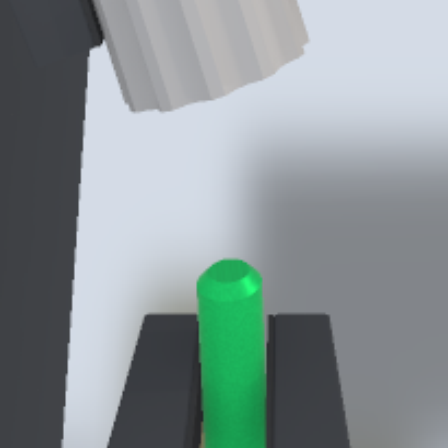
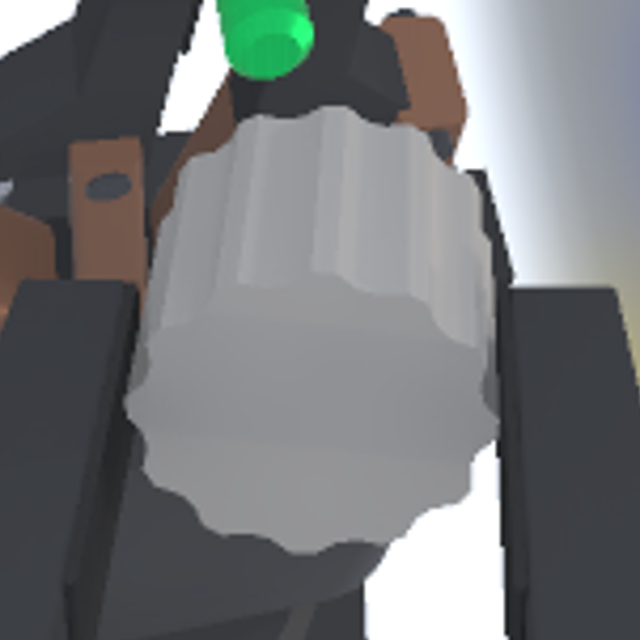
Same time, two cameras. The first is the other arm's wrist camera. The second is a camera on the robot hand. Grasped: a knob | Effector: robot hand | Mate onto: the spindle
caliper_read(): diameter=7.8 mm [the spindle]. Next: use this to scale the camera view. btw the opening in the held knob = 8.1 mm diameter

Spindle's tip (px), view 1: (228, 270)
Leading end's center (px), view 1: (218, 70)
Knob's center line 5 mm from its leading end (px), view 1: (206, 32)
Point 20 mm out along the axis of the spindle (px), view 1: (221, 107)
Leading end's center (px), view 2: (325, 239)
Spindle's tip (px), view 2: (272, 55)
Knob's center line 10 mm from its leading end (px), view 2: (316, 362)
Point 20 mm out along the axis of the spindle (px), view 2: (316, 255)
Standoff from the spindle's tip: 23 mm
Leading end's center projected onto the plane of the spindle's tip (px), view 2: (273, 10)
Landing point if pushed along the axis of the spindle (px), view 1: (226, 247)

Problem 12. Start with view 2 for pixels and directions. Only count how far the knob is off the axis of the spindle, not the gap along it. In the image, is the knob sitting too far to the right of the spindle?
Yes

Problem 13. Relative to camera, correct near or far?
Far

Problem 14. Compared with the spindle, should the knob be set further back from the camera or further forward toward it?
Further back

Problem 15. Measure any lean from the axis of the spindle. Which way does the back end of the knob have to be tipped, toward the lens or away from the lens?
Away from the lens

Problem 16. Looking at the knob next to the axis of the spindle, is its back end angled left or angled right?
Left

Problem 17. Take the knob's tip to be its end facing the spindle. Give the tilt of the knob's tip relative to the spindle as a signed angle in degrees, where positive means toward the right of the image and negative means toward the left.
+14°
